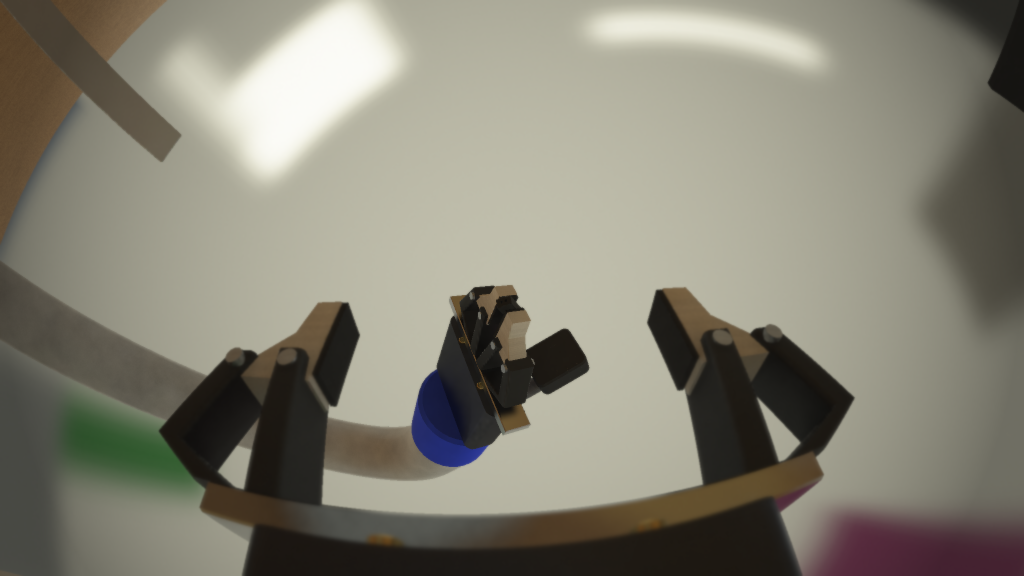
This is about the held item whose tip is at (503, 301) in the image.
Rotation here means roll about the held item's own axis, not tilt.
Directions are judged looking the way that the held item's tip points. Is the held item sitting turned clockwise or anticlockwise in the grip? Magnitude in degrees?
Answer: 14° anticlockwise
